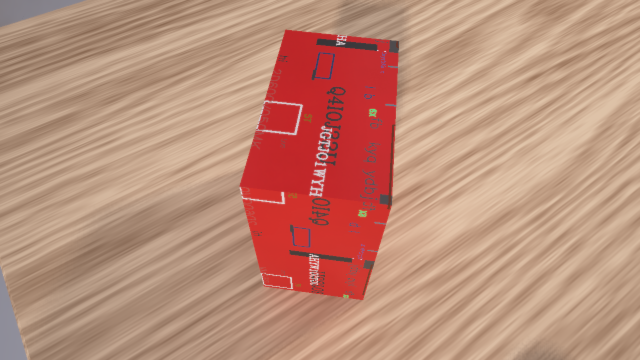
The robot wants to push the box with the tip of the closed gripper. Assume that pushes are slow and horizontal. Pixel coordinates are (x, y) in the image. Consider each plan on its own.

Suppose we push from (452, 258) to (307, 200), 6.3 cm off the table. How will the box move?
It slides, and turns clockwise by about 40° (seen from above).

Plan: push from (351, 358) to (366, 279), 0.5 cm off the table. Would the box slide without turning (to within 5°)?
No.

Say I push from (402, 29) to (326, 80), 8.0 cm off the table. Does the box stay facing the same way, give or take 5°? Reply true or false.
false

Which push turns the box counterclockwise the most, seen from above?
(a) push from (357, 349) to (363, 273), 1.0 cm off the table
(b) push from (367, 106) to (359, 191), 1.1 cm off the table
(a)
